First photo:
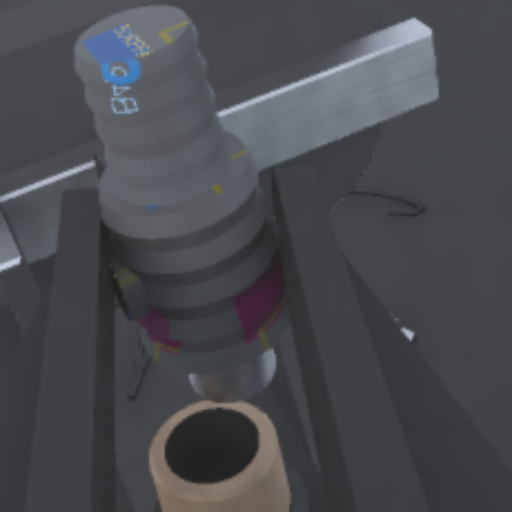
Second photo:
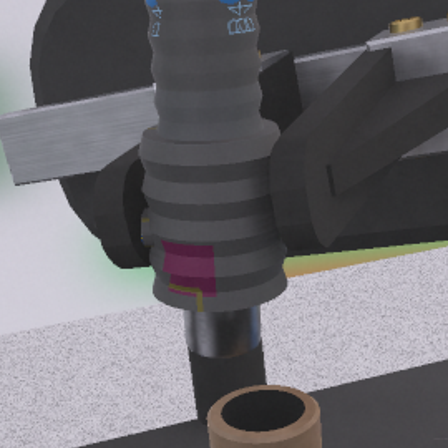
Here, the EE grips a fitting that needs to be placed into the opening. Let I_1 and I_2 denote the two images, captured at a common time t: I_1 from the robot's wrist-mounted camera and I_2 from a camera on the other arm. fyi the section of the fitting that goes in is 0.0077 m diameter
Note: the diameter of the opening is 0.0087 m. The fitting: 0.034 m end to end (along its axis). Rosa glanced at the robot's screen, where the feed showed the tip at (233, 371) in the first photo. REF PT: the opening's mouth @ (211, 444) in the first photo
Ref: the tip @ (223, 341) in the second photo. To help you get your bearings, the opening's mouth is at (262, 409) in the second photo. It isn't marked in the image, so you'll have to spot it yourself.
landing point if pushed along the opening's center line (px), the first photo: (250, 437)
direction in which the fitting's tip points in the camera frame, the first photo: [0.26, 0.89, 0.37]
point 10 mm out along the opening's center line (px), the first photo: (189, 358)
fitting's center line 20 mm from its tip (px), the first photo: (176, 182)
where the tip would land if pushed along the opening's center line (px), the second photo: (230, 407)
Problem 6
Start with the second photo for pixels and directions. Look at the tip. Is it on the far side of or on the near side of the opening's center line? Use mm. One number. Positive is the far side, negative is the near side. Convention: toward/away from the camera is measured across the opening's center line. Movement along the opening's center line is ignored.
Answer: 1.1
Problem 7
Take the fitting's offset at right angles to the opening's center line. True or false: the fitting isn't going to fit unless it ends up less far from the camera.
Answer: True
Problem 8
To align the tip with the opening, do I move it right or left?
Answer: right
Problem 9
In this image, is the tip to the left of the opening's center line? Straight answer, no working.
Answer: yes
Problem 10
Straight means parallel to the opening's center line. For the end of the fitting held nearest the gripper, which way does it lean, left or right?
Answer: right
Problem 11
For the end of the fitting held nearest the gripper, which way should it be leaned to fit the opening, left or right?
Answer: left
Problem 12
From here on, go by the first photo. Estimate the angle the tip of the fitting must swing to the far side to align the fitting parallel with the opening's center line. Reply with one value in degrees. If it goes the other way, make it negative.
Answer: 0
